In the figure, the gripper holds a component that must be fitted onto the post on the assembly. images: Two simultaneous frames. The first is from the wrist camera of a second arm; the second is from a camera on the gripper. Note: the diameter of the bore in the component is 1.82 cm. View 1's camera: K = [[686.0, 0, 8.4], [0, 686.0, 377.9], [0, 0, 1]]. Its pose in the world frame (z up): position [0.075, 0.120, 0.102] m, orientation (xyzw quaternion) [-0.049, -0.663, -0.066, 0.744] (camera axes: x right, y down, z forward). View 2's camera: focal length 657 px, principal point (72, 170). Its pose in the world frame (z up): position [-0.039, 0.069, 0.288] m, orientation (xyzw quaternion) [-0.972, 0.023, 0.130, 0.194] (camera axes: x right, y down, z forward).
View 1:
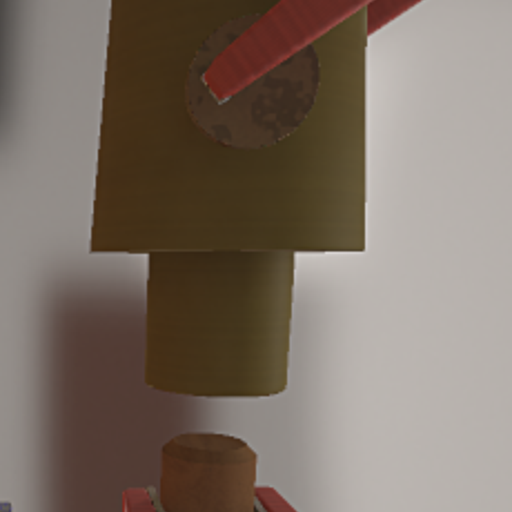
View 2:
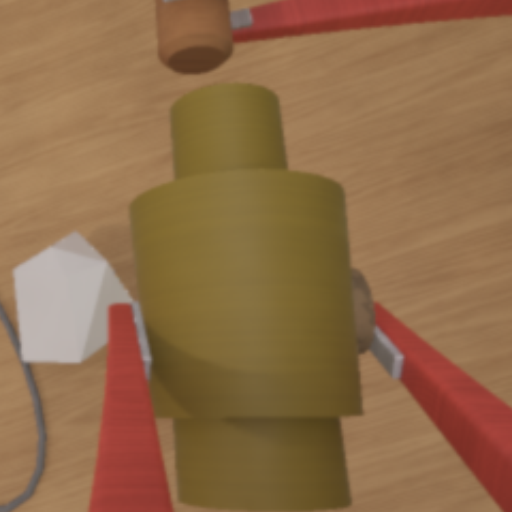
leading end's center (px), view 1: (213, 384)
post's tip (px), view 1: (209, 441)
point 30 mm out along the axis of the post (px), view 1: (216, 280)
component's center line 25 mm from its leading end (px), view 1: (220, 241)
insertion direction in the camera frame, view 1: [0.00, 0.99, 0.17]
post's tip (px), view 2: (196, 60)
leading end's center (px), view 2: (223, 107)
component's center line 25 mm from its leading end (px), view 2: (233, 213)
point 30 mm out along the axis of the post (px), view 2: (206, 183)
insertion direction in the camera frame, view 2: [0.00, -0.94, 0.35]
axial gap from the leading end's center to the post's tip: 11.7 mm
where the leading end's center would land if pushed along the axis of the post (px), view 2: (219, 61)
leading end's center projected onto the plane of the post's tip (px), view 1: (210, 448)

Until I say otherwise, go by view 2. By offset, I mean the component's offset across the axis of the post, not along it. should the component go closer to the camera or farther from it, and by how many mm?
closer to the camera, 1.7 mm

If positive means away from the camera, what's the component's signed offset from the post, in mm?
+1.7 mm
